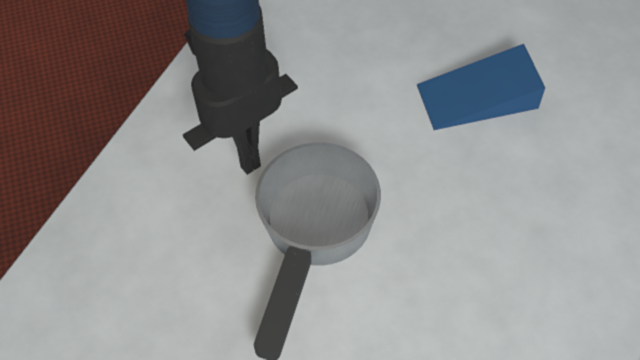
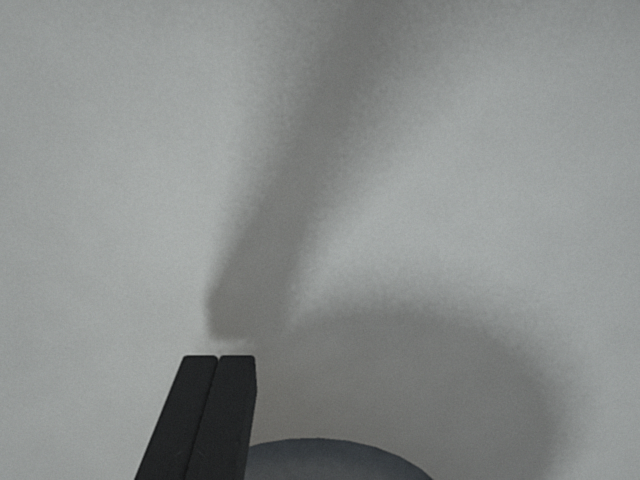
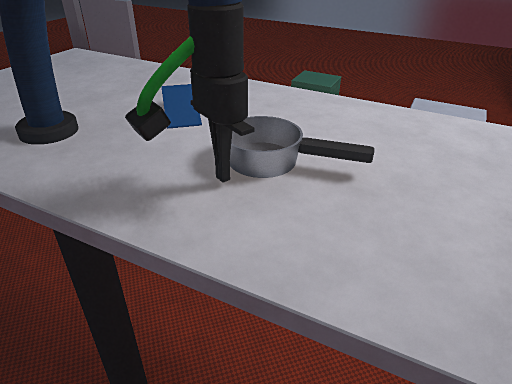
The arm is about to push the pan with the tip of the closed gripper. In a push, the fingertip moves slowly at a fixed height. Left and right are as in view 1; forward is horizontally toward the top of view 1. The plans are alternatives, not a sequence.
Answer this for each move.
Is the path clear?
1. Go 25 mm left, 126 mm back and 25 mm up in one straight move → Yes
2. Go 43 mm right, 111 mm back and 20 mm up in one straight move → No
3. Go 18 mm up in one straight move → Yes
